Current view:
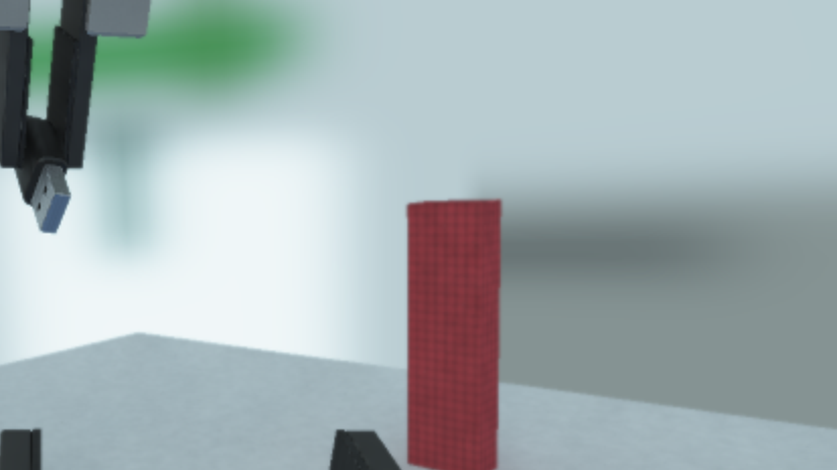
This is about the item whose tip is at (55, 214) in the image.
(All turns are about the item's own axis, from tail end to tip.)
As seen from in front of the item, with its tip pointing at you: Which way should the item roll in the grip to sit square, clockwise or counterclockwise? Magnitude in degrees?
9 degrees counterclockwise
